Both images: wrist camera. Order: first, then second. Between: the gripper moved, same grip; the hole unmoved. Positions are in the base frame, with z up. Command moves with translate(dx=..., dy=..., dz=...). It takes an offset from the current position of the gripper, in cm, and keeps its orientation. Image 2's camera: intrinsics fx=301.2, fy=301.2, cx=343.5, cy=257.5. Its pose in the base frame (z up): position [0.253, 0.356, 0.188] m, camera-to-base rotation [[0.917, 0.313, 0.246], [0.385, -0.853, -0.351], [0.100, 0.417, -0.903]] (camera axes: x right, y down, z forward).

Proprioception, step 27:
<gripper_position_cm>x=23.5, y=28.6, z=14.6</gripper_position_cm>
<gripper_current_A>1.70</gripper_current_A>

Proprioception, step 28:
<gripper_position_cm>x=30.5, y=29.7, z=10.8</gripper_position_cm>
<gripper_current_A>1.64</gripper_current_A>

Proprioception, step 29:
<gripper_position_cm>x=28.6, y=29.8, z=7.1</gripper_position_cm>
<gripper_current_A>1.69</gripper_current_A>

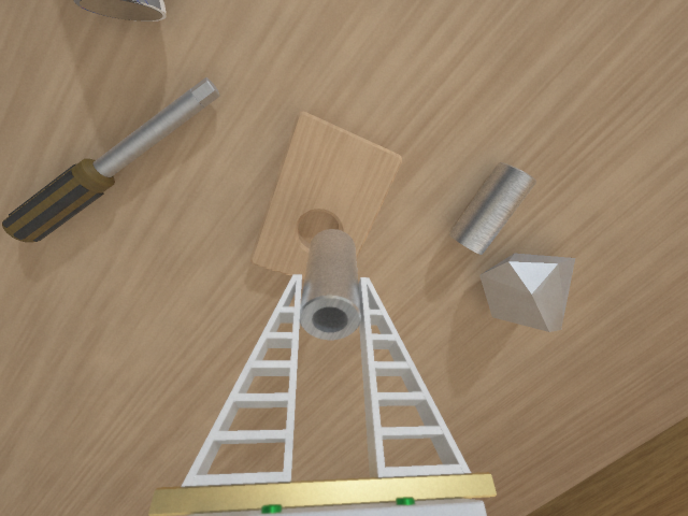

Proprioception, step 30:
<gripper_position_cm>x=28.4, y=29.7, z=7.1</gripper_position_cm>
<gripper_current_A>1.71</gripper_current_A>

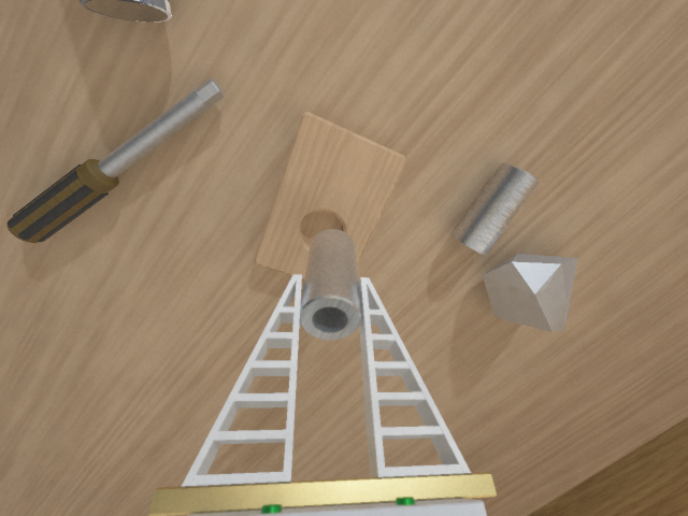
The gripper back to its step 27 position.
translate(dx=-4.9, dy=-1.1, dz=7.5)
